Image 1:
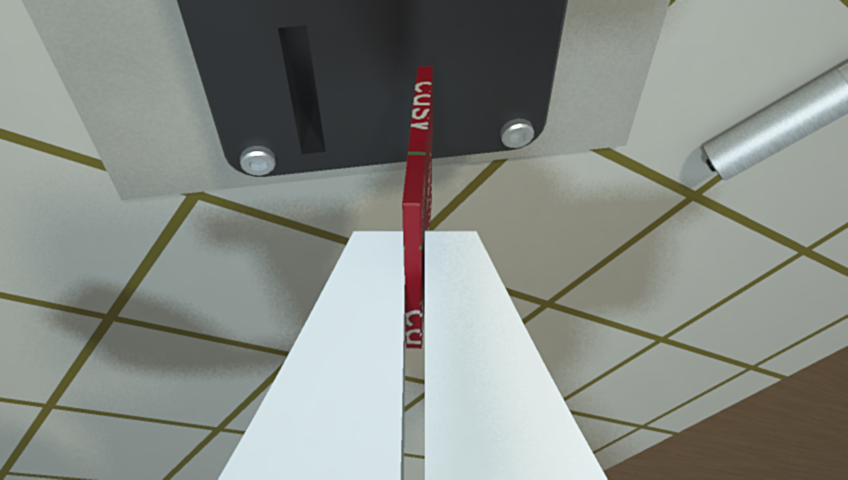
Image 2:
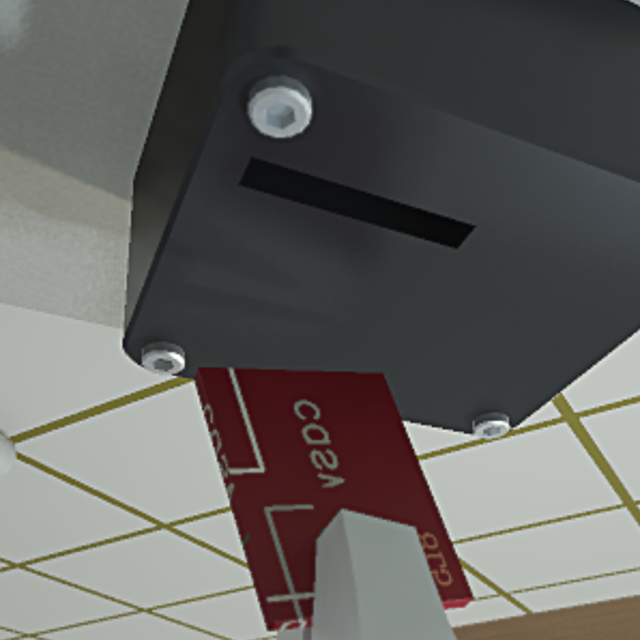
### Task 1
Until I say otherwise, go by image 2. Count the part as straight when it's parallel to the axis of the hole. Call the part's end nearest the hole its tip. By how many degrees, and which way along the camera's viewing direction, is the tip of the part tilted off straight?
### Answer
5.3° away from the camera
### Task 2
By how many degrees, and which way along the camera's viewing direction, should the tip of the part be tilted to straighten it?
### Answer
5.3° toward the camera
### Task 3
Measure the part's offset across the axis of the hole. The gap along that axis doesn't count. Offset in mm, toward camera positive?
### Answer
-15.8 mm
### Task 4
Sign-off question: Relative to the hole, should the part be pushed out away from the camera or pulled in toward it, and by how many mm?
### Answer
In toward the camera, 15.8 mm
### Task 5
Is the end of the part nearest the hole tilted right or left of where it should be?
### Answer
left
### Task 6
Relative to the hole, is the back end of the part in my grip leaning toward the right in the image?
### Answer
Yes
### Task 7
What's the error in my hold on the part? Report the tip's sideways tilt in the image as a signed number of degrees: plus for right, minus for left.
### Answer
-15.6°
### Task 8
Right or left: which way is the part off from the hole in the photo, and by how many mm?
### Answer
Left, 8.3 mm
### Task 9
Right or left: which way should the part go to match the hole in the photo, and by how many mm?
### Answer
Right, 8.3 mm
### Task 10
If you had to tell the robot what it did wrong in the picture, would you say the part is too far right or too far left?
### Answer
I'd say it's too far left.
